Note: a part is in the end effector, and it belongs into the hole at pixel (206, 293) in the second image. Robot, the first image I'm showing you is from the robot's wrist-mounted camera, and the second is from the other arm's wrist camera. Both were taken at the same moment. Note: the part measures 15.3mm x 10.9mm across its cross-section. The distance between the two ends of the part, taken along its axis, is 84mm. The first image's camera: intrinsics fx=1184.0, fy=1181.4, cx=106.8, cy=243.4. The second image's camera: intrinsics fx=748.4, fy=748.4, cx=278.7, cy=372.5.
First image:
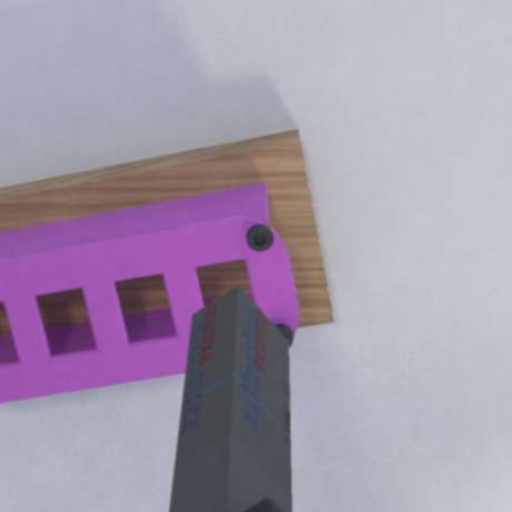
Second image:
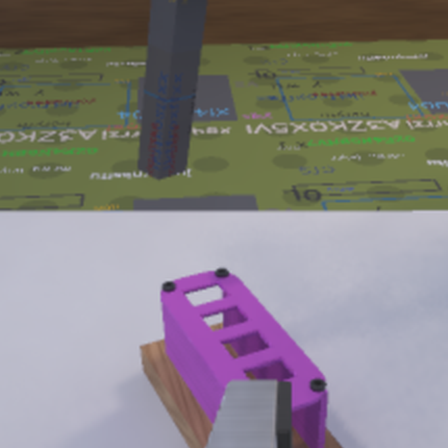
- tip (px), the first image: x=240, y=328
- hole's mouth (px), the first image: x=226, y=296
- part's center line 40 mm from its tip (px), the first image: x=234, y=462
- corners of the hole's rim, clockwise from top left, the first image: x=194, y=268, x=244, y=259, x=258, y=323, x=208, y=332
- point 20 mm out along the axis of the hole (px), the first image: x=223, y=327
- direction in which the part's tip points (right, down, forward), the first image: [0.12, -0.46, 0.88]
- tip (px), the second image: x=162, y=170
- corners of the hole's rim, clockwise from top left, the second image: x=183, y=290, x=217, y=281, x=229, y=295, x=193, y=305
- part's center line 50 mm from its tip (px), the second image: x=176, y=31
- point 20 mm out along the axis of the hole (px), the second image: x=203, y=252
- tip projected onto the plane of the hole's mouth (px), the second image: x=172, y=292
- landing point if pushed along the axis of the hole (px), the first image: x=245, y=241

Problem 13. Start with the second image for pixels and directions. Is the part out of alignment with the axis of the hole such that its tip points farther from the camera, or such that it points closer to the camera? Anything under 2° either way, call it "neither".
neither

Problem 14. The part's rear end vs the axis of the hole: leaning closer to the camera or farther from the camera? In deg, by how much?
farther, 1°

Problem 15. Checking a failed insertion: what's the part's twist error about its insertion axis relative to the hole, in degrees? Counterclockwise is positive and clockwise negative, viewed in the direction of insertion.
26°

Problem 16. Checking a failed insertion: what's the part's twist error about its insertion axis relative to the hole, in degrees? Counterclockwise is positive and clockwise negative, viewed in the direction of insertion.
26°

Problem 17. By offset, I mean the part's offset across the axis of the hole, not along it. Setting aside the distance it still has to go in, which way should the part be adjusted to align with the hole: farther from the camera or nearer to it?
Nearer

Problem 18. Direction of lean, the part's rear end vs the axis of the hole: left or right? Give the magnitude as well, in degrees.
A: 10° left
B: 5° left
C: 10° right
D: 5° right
C

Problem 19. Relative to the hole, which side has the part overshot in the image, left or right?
Left

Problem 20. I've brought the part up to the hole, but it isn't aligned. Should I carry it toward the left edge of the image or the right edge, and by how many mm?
The right edge, 14 mm
